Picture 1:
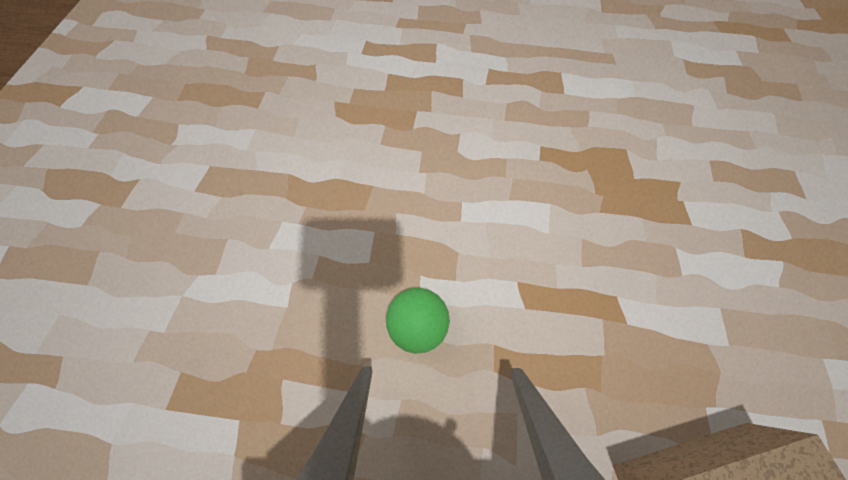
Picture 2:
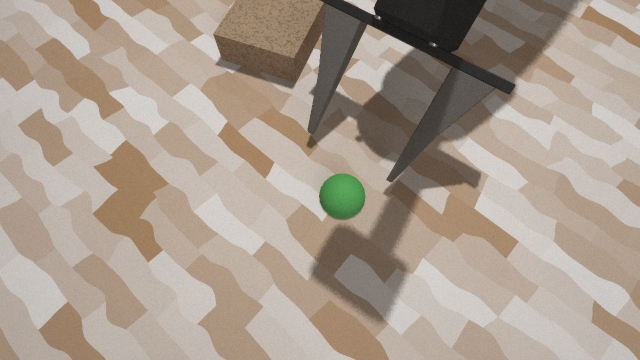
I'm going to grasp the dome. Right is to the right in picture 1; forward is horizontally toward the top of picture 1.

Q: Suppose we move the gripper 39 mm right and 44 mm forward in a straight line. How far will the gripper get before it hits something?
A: About 21 mm
